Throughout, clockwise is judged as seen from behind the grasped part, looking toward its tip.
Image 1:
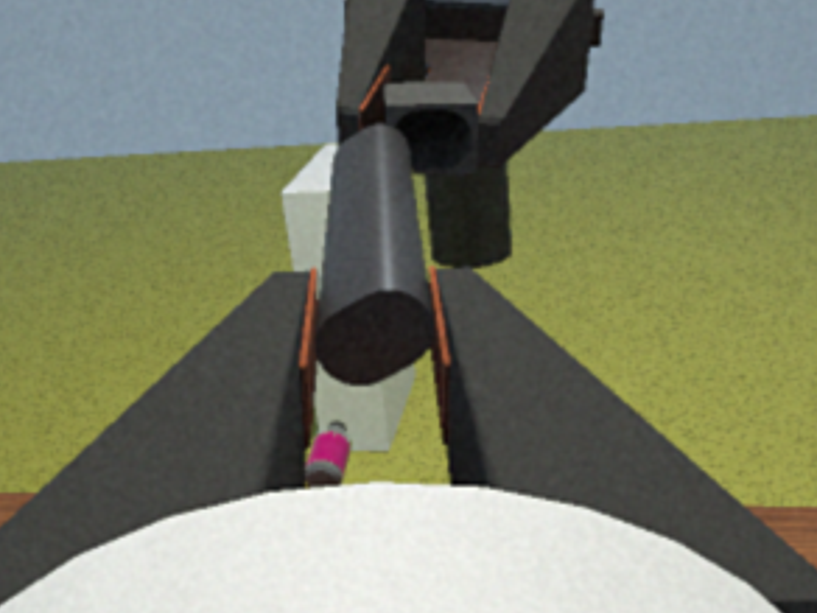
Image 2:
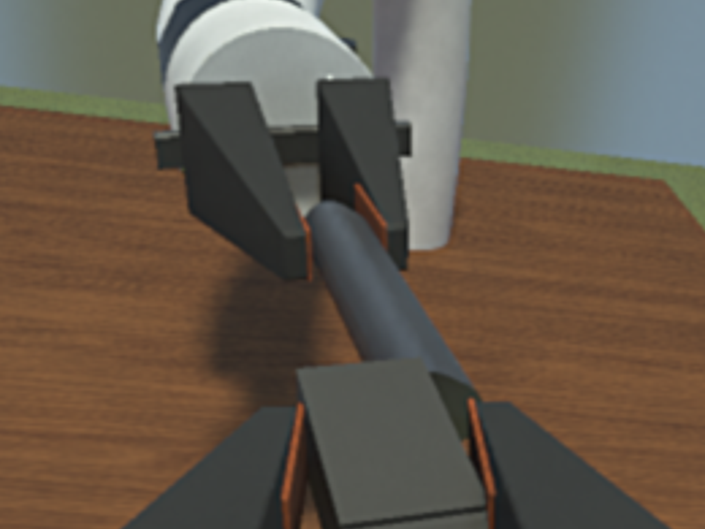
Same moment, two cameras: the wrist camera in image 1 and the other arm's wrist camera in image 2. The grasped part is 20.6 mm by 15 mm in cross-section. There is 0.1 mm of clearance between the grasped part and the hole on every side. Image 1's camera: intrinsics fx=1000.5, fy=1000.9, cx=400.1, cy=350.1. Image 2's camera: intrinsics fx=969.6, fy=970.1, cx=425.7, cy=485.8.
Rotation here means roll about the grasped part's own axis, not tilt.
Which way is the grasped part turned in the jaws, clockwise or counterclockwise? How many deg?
counterclockwise, 31 degrees
